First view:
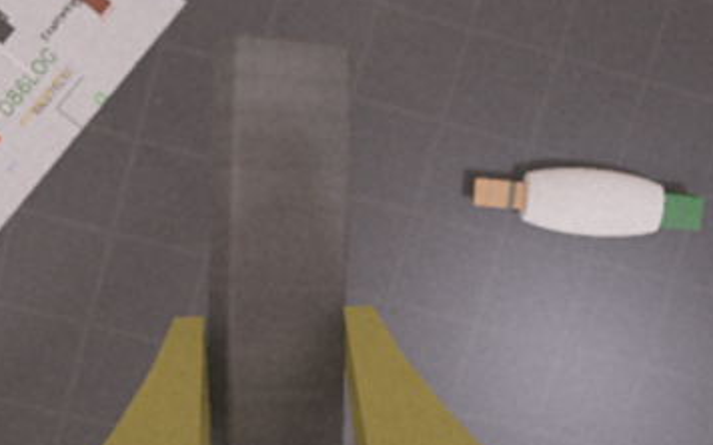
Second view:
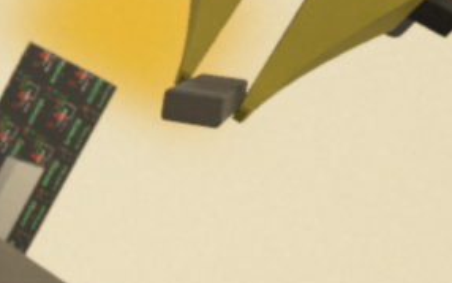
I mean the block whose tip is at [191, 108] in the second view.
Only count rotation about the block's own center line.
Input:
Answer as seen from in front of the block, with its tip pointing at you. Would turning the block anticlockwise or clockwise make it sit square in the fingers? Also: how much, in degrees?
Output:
Clockwise, 23°
